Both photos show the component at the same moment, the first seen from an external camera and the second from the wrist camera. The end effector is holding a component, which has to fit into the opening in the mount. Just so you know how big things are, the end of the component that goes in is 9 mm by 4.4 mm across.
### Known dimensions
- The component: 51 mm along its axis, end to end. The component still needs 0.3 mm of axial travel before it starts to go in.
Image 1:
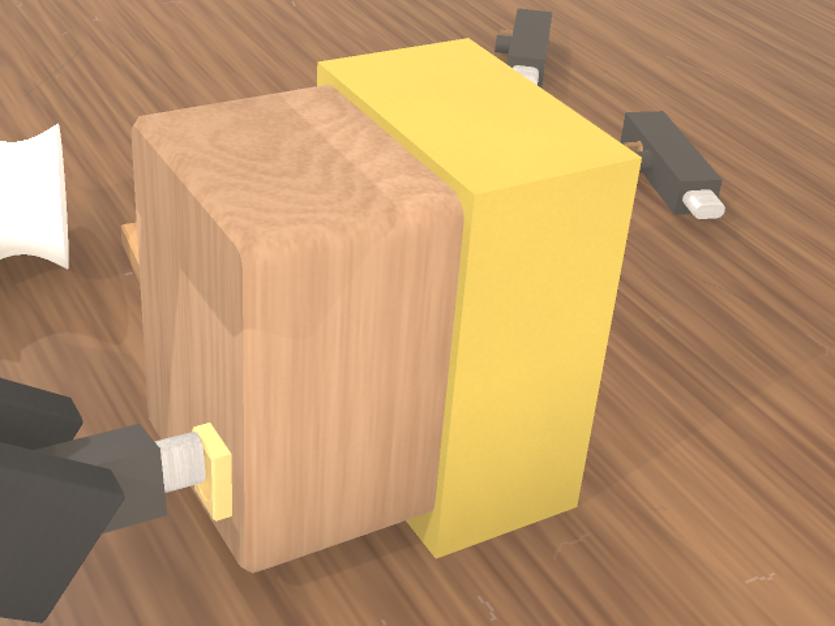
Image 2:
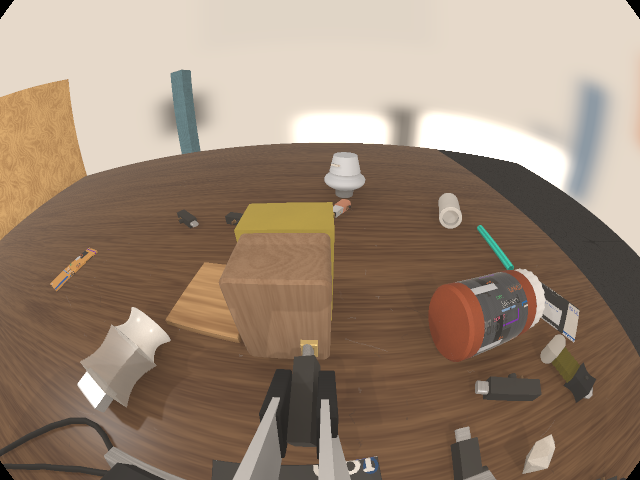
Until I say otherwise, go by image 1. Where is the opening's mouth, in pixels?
(202, 475)
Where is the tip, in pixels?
(199, 456)
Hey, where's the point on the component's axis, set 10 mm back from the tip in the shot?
(140, 472)
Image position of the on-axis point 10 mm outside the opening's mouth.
(144, 492)
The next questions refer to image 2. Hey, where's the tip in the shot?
(308, 348)
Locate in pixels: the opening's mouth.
(309, 351)
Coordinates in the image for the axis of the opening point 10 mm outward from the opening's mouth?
(308, 368)
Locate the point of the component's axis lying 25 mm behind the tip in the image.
(305, 392)
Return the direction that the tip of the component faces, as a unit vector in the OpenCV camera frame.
[0.03, -0.54, 0.84]
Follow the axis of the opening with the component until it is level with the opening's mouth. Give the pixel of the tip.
(308, 348)
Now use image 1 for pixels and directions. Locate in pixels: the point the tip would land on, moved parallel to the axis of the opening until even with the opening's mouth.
(201, 456)
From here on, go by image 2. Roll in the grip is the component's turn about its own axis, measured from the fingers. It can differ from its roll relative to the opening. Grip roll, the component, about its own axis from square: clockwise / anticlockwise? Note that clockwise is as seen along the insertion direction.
Anticlockwise
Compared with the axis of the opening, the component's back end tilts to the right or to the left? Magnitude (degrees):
1° left
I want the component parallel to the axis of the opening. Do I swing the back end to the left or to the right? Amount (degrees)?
1° right
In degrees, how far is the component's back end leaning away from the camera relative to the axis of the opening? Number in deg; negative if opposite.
-1
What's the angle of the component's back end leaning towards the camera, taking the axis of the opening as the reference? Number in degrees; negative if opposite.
1
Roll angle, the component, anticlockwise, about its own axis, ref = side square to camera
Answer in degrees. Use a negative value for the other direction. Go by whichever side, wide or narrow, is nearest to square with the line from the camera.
18
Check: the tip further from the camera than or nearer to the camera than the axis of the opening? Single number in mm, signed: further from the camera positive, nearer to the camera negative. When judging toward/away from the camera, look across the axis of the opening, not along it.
-3.8
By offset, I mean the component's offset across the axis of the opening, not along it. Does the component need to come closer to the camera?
No.
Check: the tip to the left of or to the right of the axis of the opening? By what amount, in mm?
0.5 mm left
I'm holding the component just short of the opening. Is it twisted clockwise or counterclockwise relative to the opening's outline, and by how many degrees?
Counterclockwise, 13 degrees.
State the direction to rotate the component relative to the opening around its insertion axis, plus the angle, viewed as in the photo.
clockwise, 13°
